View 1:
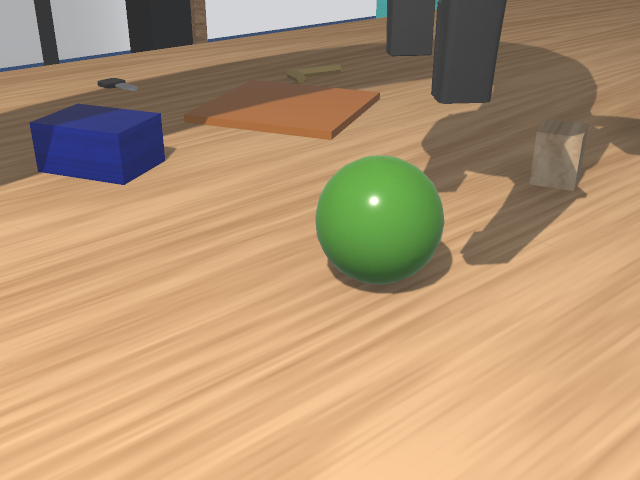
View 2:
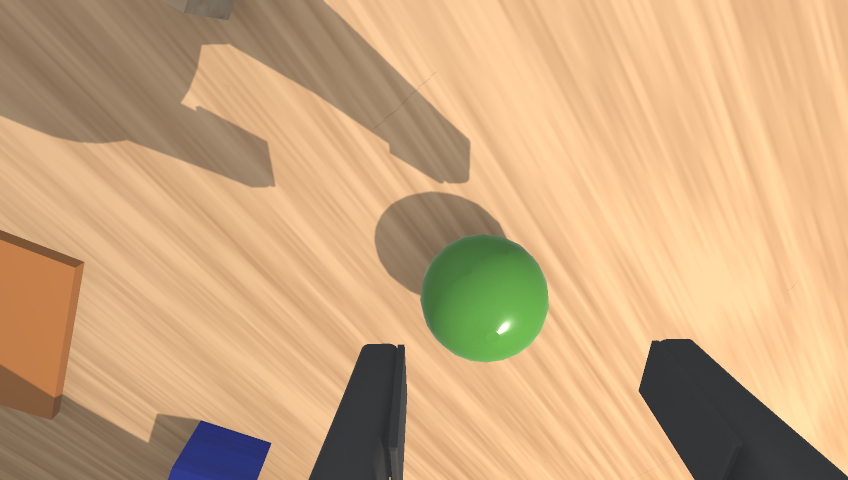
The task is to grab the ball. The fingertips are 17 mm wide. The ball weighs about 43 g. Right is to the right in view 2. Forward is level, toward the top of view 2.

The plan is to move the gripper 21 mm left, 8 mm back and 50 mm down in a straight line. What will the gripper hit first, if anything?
The ball
